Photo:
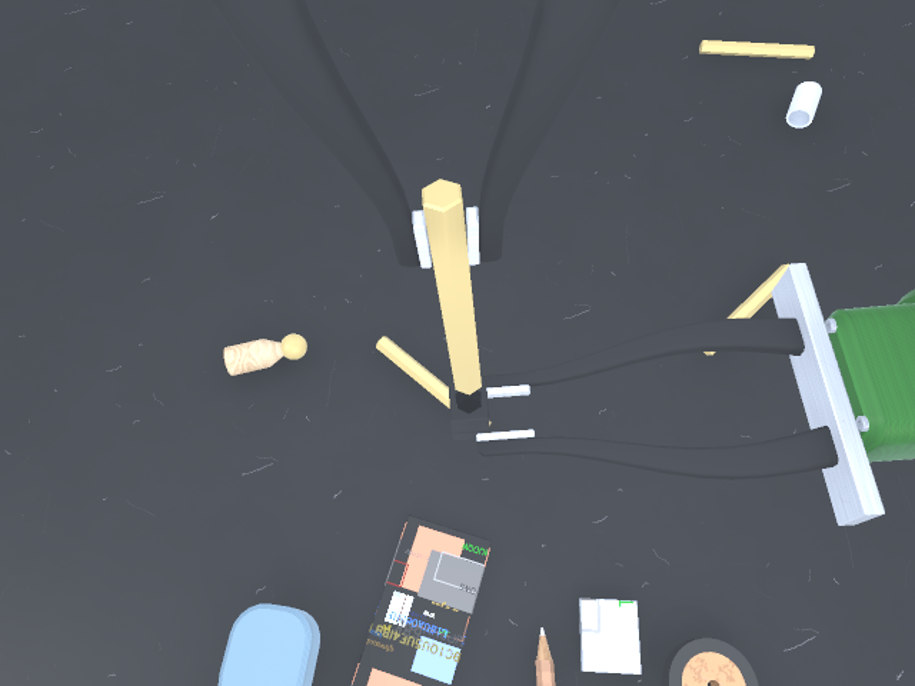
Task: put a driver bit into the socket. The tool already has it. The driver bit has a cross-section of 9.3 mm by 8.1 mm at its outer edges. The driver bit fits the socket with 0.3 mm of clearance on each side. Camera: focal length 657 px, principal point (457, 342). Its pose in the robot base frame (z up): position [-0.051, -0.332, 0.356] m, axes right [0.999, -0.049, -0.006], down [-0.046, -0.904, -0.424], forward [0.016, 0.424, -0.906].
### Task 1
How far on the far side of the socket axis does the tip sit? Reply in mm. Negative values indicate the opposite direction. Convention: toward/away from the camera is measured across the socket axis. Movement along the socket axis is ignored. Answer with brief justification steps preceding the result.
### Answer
Tip at (468, 382), socket at (468, 399)
Gap along the axis ≈ 15.7 mm
Pushed straight in, it lands at (469, 399)
Its miss has a component of 0.1 px toward the camera
Scale that way ≈ 2.86 px/mm
Offset = 0.1 / 2.86 = 0.0 mm
Answer: 0.0
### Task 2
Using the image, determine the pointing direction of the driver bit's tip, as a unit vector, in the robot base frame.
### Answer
[0.07, -0.12, -0.99]
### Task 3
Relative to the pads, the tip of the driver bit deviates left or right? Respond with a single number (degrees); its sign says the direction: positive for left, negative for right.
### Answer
-2
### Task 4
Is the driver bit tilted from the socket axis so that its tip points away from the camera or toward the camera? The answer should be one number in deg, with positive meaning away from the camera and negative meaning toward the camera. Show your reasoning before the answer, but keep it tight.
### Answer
If it were straight, the driver bit would be seen about 21° from end-on
It's seen about 28° from end-on
Its tail end leans 28 - 21 = 7° away from the camera, so its tip points toward the camera
Answer: -7
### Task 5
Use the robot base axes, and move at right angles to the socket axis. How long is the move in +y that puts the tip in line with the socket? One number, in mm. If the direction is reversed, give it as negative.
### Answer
0.0
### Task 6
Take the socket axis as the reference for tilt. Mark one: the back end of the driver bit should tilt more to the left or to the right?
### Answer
right
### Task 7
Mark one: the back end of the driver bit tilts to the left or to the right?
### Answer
left
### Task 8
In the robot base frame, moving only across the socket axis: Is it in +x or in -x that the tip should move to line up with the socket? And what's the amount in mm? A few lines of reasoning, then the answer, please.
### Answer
Move right ≈ -0.2 mm, along [1.00, 0.01, 0.04]
Move away from the camera ≈ 0.0 mm, along [-0.01, 1.00, 0.00]
x: -0.2 × 1.0 + 0.0 × -0.01 = -0.2 mm
Answer: -x, 0.2 mm
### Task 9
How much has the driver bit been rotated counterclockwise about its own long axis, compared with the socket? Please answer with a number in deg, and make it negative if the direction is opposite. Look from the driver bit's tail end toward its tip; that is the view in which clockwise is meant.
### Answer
3
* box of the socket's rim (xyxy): [455, 386, 481, 413]
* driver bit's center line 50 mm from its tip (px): (454, 286)
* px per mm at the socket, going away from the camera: 2.9
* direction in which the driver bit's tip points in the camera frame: [0.08, 0.52, 0.85]
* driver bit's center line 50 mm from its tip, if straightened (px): (462, 306)
